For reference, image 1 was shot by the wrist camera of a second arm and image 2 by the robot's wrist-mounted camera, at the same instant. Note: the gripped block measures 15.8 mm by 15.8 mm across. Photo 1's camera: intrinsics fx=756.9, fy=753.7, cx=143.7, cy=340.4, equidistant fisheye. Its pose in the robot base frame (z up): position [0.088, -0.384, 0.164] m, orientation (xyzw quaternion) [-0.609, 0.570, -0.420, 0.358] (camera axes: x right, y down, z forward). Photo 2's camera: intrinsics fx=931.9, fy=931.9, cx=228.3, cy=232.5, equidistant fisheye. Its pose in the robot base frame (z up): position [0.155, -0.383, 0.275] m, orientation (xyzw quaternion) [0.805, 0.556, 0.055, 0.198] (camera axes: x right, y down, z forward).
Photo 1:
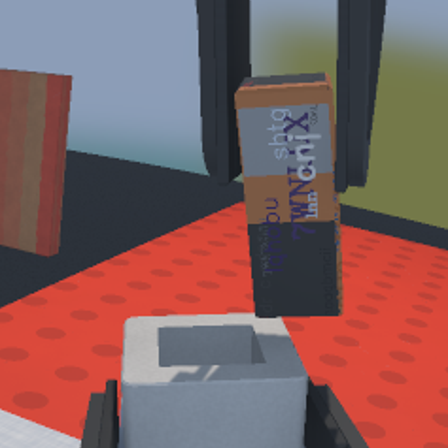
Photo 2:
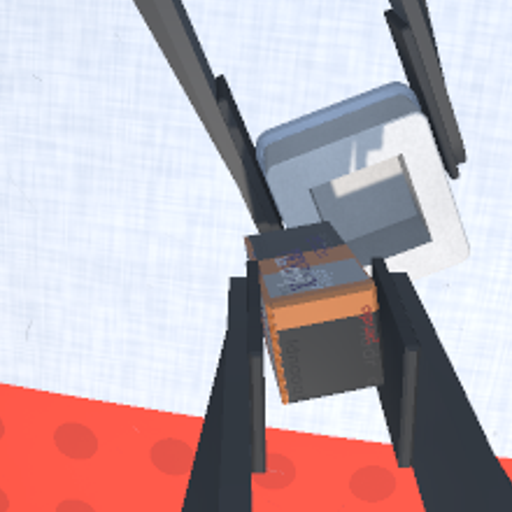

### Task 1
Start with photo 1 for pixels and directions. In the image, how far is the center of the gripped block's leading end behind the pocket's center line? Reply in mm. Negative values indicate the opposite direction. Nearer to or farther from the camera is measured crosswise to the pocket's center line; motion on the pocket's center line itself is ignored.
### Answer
4
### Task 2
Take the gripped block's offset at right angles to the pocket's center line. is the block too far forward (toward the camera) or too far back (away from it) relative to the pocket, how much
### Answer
too far back, 4 mm
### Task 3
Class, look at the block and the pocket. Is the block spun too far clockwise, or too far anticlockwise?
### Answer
clockwise
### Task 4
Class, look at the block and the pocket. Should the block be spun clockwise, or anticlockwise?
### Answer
anticlockwise
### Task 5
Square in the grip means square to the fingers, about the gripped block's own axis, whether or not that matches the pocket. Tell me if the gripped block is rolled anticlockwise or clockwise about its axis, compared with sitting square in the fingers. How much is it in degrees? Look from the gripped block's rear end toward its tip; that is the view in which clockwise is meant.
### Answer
8° anticlockwise
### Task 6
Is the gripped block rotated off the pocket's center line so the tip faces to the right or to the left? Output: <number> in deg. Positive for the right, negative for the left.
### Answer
5
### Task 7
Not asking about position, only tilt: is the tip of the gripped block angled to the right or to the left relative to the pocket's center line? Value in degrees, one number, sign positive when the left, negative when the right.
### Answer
-5
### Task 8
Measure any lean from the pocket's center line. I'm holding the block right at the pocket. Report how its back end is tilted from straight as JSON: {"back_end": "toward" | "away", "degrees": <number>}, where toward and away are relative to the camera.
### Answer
{"back_end": "toward", "degrees": 5}
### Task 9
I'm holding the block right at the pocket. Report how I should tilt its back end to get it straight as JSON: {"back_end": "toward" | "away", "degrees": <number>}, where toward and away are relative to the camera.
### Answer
{"back_end": "away", "degrees": 5}
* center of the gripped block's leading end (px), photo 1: [300, 299]
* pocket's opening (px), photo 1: [208, 344]
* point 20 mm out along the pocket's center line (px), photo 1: [208, 241]
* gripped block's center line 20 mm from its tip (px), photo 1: [293, 197]
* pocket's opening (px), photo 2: [371, 215]
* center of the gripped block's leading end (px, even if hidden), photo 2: [292, 268]
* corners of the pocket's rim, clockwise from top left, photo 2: [308, 189], [402, 153], [432, 241], [342, 275]
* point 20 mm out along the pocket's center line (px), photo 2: [388, 253]
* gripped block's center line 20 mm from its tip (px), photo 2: [308, 301]
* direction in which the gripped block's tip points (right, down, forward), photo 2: [-0.06, -0.24, 0.97]
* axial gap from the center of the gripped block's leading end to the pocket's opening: 8 mm
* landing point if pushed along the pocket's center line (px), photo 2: [289, 253]
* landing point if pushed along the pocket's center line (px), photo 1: [298, 338]
